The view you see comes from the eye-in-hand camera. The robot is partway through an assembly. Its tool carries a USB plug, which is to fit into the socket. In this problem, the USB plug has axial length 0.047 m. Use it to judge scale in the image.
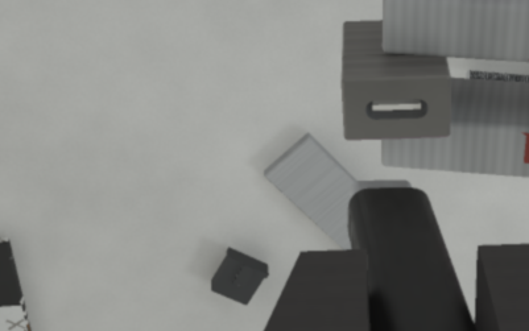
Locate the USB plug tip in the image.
[380, 187]
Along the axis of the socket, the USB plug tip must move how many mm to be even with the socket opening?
11.5 mm
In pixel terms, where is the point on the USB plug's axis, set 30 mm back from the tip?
[417, 318]
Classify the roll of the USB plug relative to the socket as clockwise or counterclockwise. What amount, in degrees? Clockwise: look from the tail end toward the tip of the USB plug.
Clockwise, 5 degrees
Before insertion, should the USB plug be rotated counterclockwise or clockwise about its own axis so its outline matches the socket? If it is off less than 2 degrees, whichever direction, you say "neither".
Counterclockwise
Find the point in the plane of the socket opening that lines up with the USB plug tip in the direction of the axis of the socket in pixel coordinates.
[378, 149]
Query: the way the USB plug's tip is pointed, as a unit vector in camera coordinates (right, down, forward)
[-0.14, -0.57, 0.81]
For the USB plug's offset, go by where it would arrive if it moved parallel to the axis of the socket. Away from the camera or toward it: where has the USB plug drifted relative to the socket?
Away from it
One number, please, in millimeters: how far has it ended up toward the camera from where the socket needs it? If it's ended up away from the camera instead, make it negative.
-5.8 mm
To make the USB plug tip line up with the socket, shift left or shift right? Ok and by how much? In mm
Right, 2.9 mm
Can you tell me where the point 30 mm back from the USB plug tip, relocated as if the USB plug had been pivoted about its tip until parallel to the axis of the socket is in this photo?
[386, 320]
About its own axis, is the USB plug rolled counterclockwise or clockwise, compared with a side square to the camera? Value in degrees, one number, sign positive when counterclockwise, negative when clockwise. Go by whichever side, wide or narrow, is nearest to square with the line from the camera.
-17
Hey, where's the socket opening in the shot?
[396, 109]
